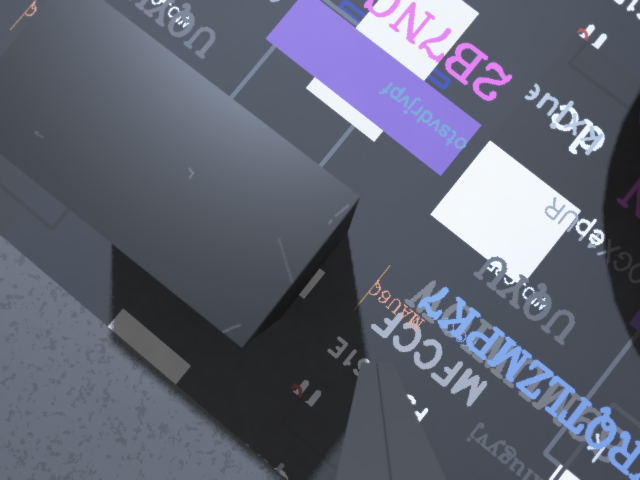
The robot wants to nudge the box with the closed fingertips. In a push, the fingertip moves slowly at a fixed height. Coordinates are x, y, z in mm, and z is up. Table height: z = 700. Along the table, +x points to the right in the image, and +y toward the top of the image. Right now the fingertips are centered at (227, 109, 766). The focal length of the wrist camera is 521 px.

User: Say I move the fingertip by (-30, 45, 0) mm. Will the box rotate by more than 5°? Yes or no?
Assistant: Yes

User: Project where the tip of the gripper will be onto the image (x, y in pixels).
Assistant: (247, 194)

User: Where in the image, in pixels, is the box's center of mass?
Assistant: (201, 188)

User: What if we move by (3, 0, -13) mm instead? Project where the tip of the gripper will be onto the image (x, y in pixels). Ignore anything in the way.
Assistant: (382, 377)

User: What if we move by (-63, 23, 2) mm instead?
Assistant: (103, 286)

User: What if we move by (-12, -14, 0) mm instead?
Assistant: (322, 448)

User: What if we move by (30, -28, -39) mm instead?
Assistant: (465, 455)

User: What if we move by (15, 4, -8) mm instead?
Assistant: (435, 365)

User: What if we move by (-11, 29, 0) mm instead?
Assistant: (325, 263)

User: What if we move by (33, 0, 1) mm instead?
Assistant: (519, 388)
